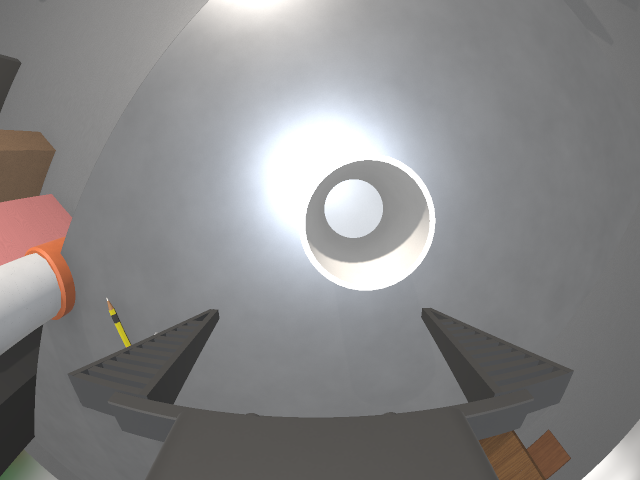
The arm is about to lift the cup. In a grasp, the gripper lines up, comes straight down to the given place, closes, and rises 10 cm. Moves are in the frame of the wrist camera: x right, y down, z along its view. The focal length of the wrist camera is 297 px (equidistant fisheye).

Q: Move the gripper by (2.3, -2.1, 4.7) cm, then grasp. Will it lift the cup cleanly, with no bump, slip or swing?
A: No

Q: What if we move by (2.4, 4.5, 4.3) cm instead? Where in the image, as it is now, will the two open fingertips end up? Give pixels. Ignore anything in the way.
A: (278, 364) and (429, 359)

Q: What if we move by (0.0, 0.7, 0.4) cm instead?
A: (221, 325) and (418, 324)
